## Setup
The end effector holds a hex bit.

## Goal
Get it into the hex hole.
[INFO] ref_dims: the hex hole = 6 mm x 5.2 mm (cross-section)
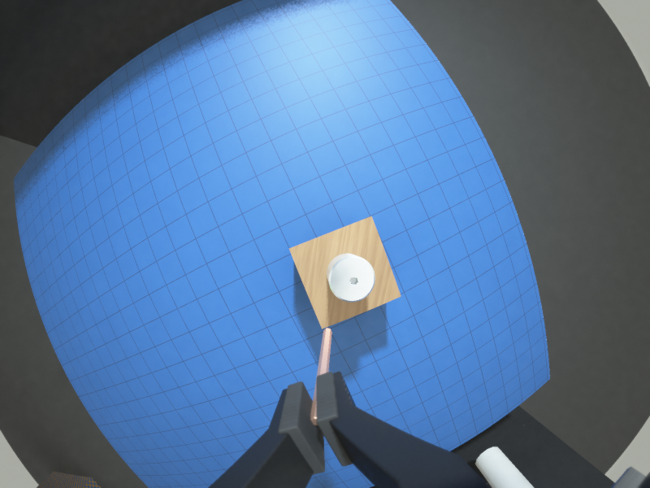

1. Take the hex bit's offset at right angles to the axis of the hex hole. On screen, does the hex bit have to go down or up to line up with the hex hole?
Up

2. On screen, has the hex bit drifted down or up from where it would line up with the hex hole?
Down

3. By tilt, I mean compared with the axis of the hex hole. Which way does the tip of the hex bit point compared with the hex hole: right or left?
Right

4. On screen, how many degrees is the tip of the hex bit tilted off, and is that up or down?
8°, up

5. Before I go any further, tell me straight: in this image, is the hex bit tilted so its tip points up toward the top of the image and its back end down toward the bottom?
Yes

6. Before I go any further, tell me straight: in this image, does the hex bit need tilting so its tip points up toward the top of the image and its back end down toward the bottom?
No

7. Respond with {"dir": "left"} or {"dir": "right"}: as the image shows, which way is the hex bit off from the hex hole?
{"dir": "left"}
